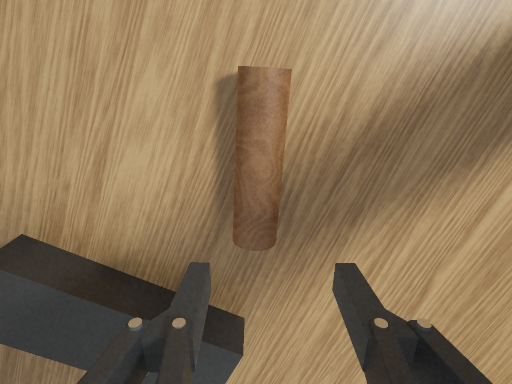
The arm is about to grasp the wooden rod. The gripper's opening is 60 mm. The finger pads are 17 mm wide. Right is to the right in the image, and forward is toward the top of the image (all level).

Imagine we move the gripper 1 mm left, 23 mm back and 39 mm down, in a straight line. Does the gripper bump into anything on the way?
No

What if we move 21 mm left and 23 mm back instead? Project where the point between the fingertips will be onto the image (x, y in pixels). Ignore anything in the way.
[230, 313]

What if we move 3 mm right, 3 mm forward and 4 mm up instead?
[278, 276]

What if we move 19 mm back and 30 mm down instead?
[268, 271]

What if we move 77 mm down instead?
[266, 211]

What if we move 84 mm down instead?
[265, 206]

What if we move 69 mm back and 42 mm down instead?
[266, 321]
